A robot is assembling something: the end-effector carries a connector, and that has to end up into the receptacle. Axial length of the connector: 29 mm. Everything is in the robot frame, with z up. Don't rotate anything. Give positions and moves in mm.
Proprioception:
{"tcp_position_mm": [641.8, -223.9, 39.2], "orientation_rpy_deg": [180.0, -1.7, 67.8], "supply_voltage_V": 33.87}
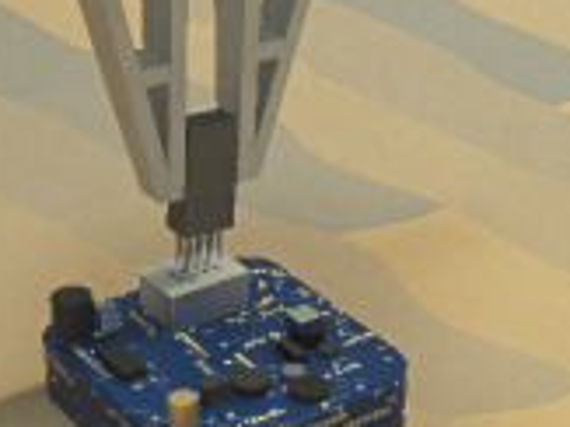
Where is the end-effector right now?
[641.8, -223.9, 39.2]

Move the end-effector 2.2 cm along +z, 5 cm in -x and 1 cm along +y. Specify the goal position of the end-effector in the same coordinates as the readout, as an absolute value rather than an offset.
[591.8, -213.9, 61.2]
